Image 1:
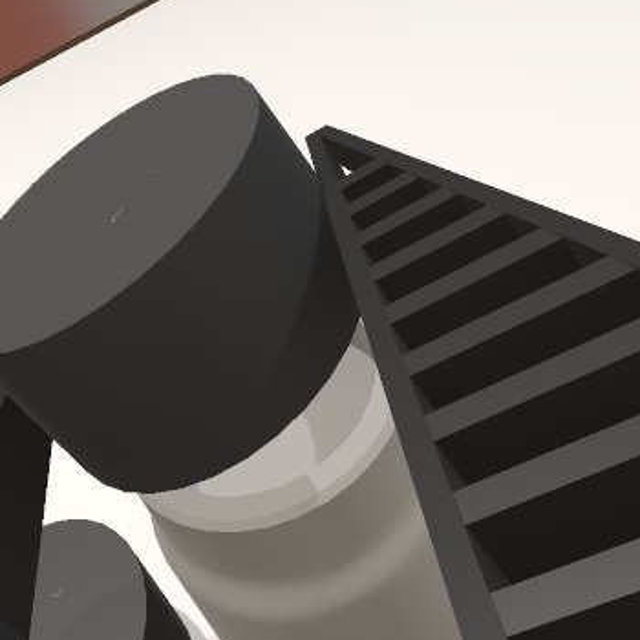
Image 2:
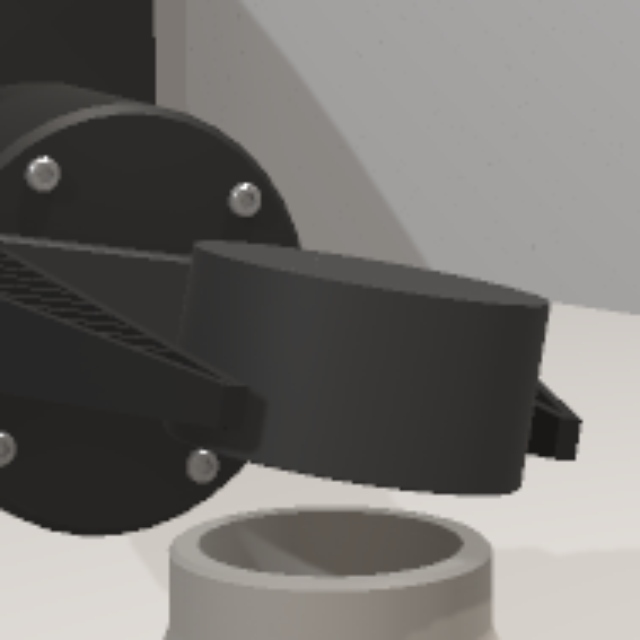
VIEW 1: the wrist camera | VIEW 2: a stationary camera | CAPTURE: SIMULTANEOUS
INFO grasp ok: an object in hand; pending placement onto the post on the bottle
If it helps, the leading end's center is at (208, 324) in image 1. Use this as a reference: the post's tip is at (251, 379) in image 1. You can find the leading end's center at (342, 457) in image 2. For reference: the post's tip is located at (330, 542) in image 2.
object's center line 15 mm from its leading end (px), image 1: (142, 248)
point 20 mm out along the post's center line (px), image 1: (194, 272)
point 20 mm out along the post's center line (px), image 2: (329, 392)
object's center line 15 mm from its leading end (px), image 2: (360, 344)
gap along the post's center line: 11.2 mm
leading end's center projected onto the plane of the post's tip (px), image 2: (342, 541)
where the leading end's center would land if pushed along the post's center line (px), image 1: (239, 382)
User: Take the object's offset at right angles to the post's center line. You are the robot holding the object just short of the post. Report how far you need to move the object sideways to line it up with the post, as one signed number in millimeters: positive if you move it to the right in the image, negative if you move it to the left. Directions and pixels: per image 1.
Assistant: +1.7 mm
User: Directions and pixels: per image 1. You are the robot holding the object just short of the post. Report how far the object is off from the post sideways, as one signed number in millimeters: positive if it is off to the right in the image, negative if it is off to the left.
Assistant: -1.7 mm
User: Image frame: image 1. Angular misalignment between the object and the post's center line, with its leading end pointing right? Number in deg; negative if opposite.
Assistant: 10
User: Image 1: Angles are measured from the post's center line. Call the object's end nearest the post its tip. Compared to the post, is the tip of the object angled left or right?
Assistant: Right.
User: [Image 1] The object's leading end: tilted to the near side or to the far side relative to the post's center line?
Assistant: near side
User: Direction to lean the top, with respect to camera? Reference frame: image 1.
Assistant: Toward the camera.
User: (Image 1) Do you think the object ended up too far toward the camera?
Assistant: No
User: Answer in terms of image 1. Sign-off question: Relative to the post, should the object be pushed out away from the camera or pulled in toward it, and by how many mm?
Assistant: In toward the camera, 0.7 mm
